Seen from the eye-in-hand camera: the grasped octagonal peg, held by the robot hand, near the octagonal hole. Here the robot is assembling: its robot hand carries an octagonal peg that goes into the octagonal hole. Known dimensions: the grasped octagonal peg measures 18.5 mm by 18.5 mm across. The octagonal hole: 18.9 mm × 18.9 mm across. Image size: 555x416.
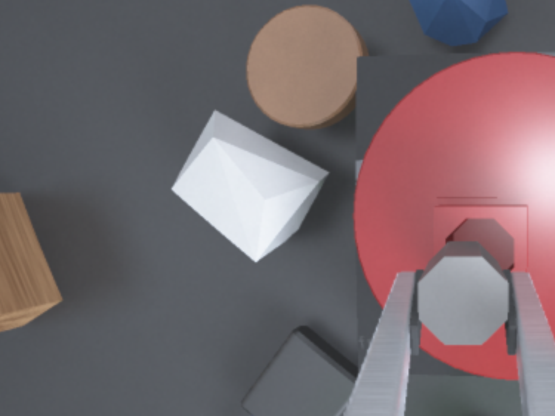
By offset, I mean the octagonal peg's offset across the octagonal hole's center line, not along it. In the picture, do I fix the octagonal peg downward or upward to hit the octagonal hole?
Fix it upward in the picture.
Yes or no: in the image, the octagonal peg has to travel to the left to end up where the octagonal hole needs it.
No
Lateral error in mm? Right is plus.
-4 mm
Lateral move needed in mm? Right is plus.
4 mm
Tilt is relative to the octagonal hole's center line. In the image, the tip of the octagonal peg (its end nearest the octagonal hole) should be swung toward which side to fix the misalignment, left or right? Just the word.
right
